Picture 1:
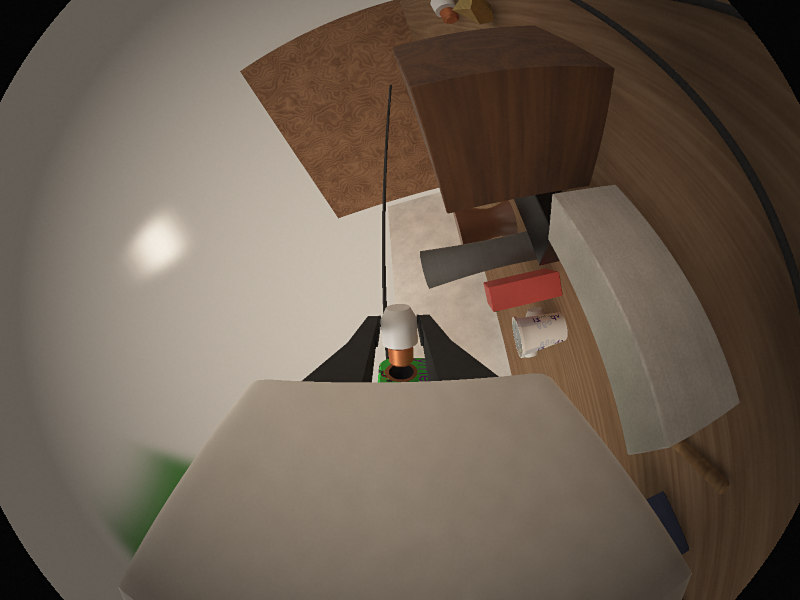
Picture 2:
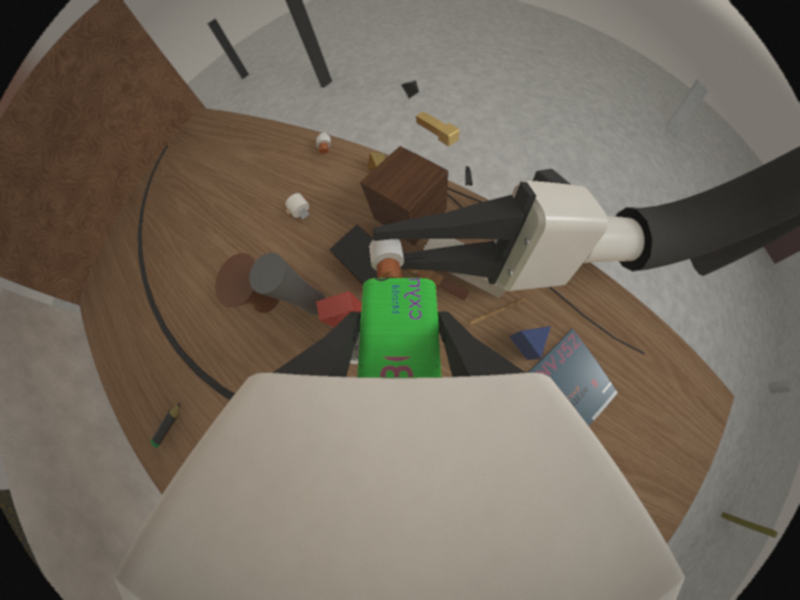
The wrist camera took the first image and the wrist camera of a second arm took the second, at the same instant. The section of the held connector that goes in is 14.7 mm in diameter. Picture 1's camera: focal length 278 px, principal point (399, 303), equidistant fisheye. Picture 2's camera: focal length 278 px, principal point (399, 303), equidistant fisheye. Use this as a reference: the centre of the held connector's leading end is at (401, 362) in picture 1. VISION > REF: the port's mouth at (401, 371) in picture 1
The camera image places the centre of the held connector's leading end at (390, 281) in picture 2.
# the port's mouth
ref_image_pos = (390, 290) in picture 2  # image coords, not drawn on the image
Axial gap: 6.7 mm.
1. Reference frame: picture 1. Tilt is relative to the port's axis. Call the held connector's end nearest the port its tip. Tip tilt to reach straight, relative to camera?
8° away from the camera.
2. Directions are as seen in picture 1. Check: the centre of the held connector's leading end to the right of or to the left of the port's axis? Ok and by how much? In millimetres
right, 0.3 mm
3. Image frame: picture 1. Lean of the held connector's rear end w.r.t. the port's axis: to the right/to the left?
left
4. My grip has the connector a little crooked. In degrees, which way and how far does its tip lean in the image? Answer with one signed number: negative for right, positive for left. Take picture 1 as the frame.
-2°
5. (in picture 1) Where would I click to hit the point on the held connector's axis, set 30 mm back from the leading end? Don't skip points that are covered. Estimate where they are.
(398, 315)
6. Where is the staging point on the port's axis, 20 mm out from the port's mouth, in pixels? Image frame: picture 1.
(400, 344)
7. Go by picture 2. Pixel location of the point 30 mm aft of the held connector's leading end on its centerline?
(384, 243)
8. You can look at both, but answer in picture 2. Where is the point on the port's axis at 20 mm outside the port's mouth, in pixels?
(390, 263)
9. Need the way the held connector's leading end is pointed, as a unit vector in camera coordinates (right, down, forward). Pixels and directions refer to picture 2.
[0.14, 0.88, -0.45]
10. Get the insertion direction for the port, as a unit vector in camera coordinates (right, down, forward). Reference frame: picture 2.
[0.00, 0.87, -0.50]
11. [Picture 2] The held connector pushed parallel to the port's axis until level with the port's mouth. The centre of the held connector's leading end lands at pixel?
(390, 290)
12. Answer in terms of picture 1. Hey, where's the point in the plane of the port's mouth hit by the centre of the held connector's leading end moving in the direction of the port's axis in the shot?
(401, 371)
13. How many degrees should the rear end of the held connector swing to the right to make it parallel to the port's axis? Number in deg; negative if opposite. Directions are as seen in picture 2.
8
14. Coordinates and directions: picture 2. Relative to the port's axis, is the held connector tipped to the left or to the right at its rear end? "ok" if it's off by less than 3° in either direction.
left
